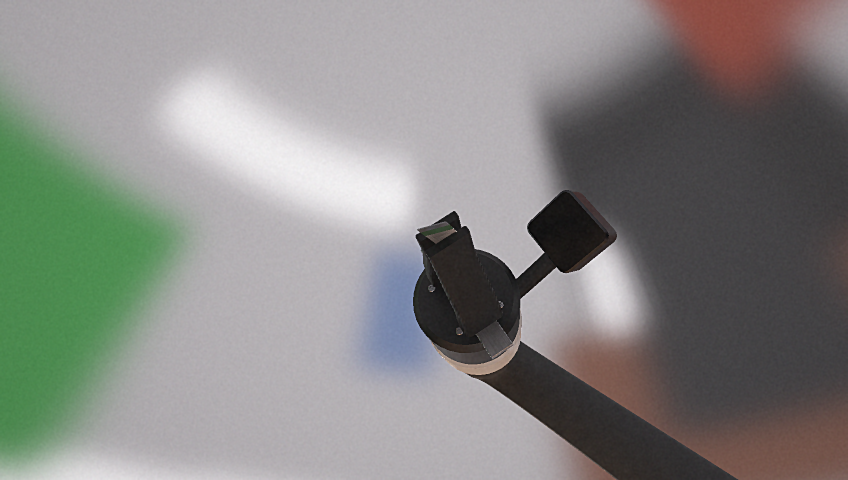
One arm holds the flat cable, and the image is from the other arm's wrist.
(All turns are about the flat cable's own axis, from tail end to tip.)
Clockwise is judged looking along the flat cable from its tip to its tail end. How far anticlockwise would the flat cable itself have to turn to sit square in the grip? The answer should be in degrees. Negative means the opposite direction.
+24

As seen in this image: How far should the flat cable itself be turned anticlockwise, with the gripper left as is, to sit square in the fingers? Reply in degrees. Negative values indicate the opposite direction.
+24

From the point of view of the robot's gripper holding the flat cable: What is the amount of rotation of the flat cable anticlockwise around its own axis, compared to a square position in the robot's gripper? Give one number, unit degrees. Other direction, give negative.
+24
